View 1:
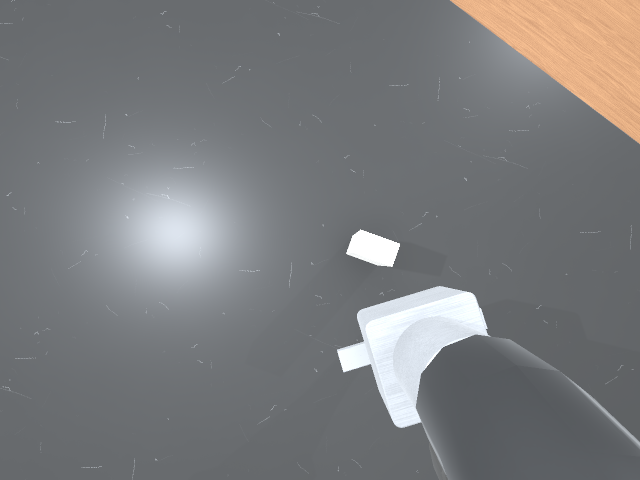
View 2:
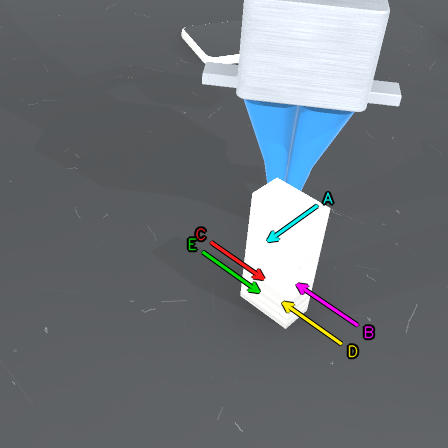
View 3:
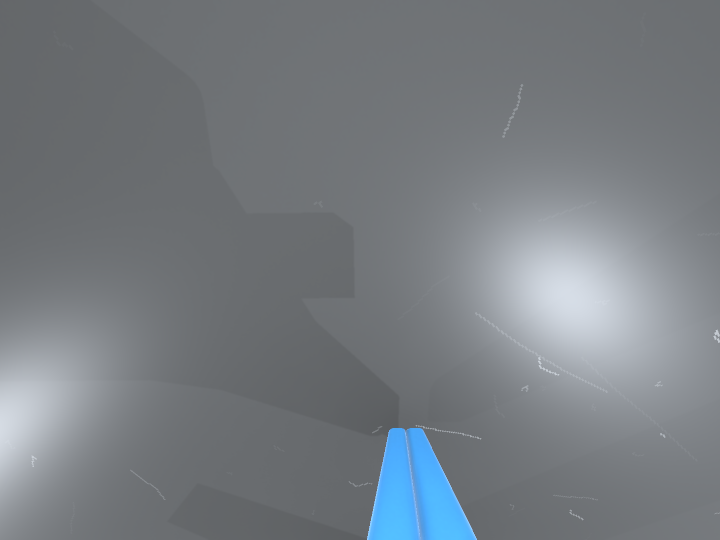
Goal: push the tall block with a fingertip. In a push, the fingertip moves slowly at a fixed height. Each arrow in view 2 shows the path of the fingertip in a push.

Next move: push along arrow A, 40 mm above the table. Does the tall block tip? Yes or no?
Yes
